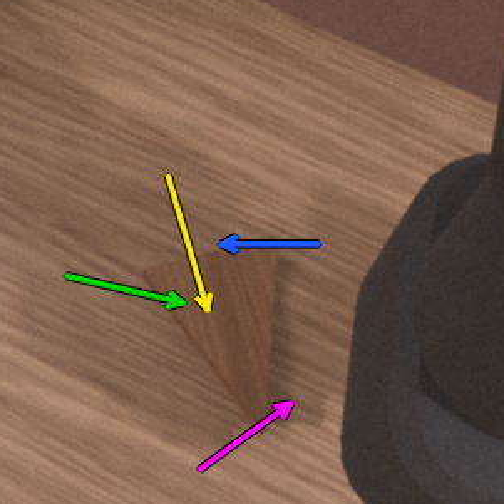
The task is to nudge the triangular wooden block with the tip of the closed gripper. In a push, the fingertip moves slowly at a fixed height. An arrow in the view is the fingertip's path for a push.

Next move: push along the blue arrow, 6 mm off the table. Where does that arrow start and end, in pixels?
From [317, 244] to [221, 244]

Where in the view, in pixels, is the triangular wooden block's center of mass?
[227, 314]

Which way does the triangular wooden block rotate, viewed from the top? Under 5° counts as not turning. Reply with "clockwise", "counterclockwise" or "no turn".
counterclockwise
